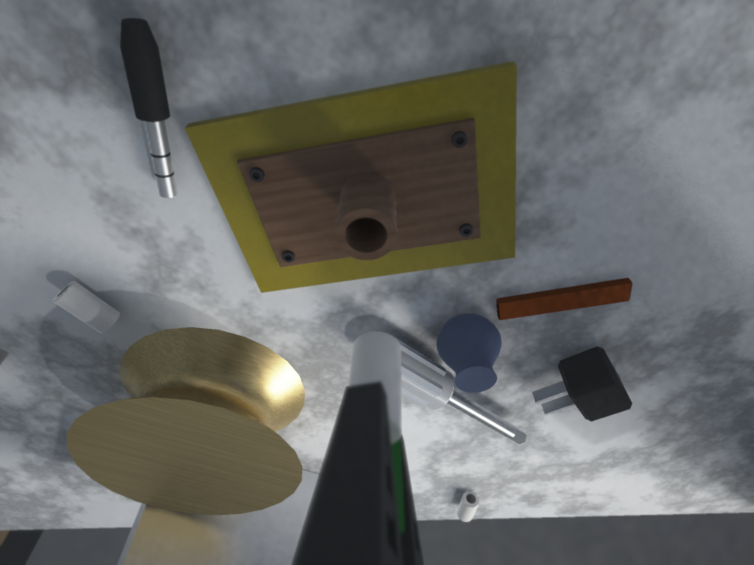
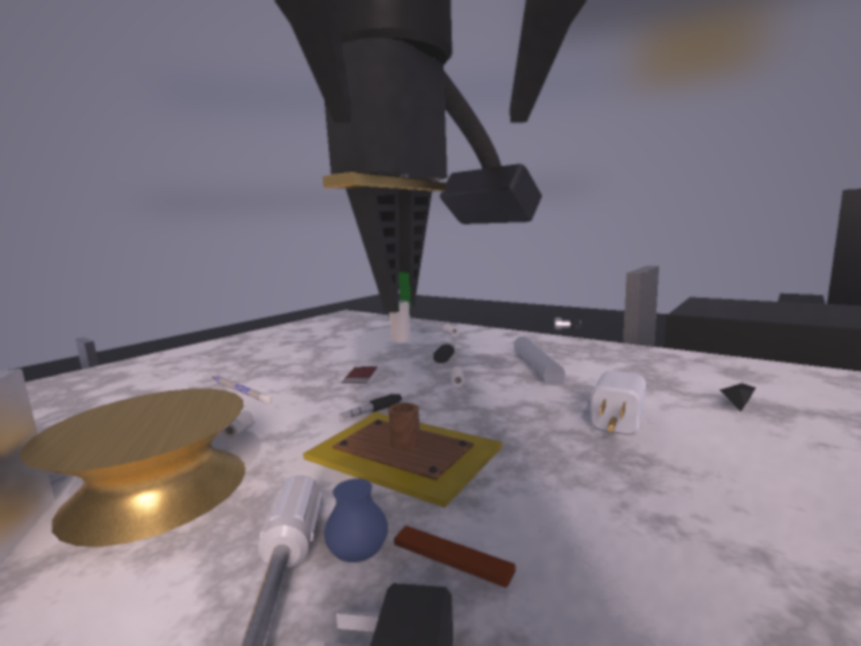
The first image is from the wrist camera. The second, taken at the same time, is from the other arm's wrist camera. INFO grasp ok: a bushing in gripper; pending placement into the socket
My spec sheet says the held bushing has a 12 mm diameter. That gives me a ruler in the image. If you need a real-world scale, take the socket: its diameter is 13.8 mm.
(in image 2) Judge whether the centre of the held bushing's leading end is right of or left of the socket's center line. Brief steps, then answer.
Leading end at (401, 339), socket at (403, 408)
Gap along the axis ≈ 47.4 mm
Pushed straight in, it lands at (405, 410)
Its miss has a component of 2.2 px right
Scale that way ≈ 1.54 px/mm
Offset = 2.2 / 1.54 = 1.4 mm
Answer: right

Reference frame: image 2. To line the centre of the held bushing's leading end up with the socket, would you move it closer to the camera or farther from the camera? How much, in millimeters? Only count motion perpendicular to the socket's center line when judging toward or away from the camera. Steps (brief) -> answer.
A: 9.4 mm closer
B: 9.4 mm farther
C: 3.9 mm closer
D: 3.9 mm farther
Image 2: leading end at (401, 339), socket at (403, 408)
Image 1: leading end at (376, 348), socket at (366, 235)
Let g be the gap along the axis, d the offset away from image 2's camera, and s the offset to the right in image 2
s ≈ 1.4 mm
In image 2 it looks 42.2 mm out along the axis: 0.92 g + 0.39 d = 42.2
In image 1 it looks 3.9 mm across the axis (right is positive): -0.78 d + 0.63 s = 3.9
Solving: g = 47.5 mm, d = -3.9 mm
Answer: D

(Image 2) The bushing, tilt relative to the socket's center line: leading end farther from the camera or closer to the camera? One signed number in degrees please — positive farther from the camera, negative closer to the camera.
-2
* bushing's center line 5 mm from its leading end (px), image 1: (375, 364)
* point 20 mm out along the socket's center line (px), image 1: (364, 274)
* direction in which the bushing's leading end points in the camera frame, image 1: [0.03, -0.63, 0.77]
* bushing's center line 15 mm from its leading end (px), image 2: (399, 316)
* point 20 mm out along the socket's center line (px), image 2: (401, 379)
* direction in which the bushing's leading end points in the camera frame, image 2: [0.06, 0.98, 0.19]
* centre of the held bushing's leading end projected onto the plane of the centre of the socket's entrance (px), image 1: (377, 239)

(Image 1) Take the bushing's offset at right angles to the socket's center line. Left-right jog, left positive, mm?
3.9 mm

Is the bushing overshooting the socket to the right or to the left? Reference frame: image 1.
right
